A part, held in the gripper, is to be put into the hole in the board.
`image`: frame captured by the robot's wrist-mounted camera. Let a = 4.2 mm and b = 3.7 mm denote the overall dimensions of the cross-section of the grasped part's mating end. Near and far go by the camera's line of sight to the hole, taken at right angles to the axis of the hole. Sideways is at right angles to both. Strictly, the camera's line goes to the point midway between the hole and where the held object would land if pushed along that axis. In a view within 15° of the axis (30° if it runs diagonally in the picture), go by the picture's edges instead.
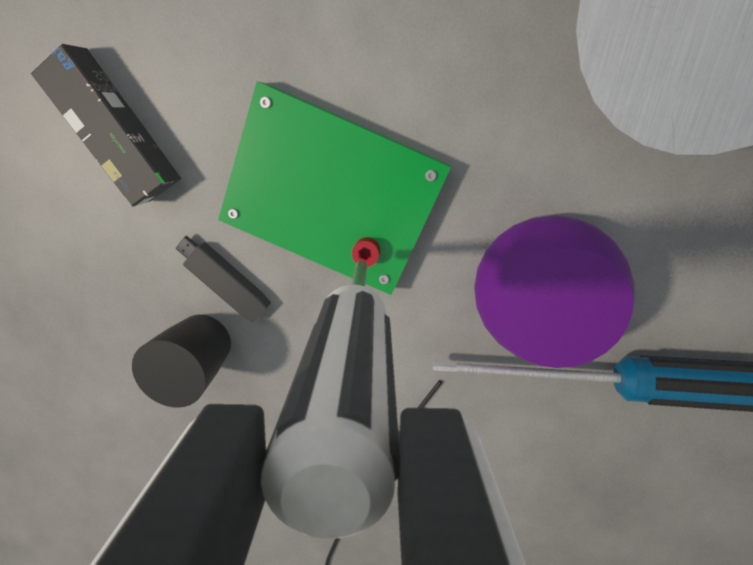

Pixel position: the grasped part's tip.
(361, 264)
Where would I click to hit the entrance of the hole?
(365, 254)
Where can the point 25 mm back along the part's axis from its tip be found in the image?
(358, 283)
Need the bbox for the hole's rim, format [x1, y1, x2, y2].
[359, 248, 371, 260]
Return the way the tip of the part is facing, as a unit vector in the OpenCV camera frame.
[0.00, -0.27, 0.96]
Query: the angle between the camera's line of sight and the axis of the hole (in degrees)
19.0
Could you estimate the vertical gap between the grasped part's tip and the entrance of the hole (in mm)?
9
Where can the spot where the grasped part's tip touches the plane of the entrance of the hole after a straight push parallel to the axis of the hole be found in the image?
(365, 257)
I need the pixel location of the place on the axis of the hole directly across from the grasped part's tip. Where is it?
(361, 261)
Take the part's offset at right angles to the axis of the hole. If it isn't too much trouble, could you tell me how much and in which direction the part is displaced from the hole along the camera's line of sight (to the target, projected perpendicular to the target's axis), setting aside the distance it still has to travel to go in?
1 mm away from the camera
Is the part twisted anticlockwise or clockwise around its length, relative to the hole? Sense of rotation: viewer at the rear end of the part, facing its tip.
Anticlockwise
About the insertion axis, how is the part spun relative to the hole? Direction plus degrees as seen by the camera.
CCW 21.7°
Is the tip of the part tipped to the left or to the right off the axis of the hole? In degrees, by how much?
4.1° left
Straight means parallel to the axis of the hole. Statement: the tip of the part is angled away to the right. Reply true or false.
false
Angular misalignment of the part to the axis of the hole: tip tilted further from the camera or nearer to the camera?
Further
